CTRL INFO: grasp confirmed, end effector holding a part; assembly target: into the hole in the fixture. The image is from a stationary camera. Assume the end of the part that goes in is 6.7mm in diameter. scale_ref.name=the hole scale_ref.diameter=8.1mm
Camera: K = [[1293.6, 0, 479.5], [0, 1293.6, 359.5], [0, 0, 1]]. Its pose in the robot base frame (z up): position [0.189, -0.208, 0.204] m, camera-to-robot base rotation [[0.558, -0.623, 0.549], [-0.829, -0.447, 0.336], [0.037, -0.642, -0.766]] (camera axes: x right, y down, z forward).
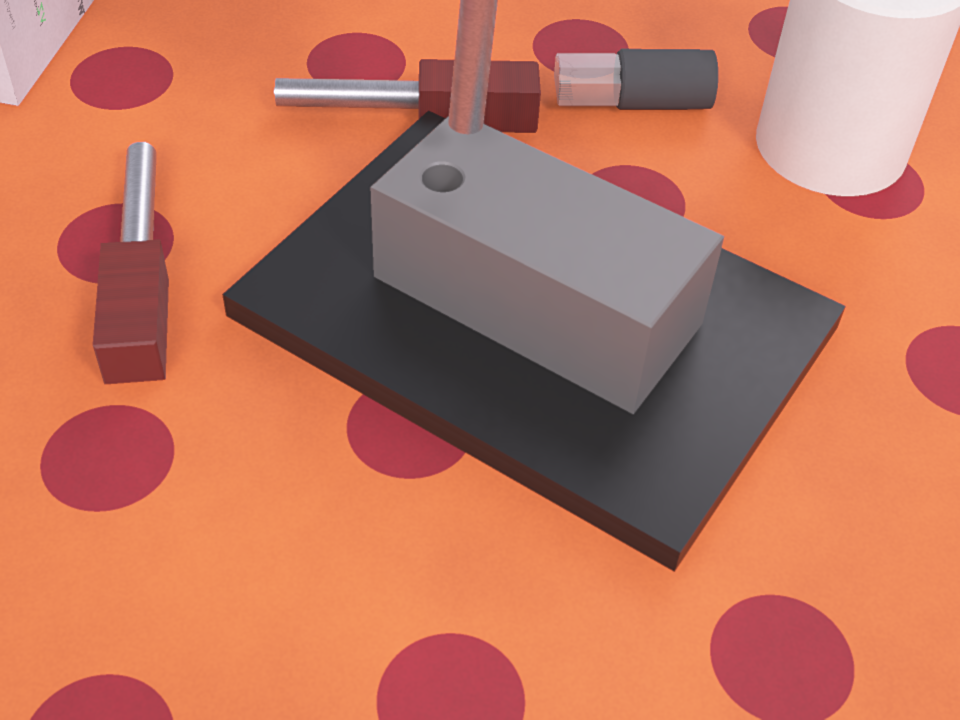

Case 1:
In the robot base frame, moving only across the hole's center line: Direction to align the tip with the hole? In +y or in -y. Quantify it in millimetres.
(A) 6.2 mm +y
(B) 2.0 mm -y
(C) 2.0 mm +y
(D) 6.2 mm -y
C
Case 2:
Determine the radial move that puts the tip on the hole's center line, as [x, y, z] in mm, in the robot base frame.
[-4.6, 2.0, 0.0]
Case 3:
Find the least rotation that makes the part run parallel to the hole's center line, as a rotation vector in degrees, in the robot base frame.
[-1, -5, 0]
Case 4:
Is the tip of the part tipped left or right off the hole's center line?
Left
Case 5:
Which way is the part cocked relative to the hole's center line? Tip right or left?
Left
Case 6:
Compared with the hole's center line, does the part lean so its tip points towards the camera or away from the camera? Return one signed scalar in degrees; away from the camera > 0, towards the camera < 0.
-4
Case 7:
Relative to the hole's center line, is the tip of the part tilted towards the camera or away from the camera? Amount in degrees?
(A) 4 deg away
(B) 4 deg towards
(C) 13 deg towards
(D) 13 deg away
B
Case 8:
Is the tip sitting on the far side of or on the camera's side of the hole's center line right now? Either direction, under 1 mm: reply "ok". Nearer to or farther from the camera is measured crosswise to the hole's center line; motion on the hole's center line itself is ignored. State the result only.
Far side
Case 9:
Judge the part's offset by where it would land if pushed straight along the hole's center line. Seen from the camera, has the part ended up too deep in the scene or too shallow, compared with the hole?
Too deep
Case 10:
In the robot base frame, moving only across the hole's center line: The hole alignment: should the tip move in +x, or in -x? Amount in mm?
4.6 mm -x
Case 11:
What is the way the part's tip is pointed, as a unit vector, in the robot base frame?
[-0.09, 0.01, -1.00]
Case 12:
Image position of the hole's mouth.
[442, 176]
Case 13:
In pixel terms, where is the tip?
[465, 123]
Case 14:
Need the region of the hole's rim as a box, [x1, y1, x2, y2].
[421, 162, 463, 190]
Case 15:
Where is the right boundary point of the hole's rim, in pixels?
[463, 177]
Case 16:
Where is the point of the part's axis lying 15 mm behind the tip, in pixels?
[472, 56]
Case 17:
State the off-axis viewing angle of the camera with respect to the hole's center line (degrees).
48
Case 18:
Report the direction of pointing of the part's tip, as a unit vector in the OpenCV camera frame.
[-0.10, 0.69, 0.72]
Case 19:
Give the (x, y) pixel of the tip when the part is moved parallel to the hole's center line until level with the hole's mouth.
[464, 168]
